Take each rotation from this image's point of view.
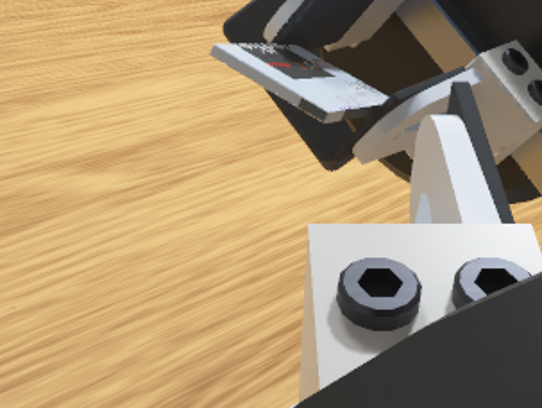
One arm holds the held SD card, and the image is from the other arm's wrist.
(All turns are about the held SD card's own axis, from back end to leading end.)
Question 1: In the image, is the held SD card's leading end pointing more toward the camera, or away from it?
Toward
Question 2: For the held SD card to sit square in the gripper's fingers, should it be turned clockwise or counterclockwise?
Clockwise
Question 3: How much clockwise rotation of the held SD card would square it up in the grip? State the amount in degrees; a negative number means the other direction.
+21.9
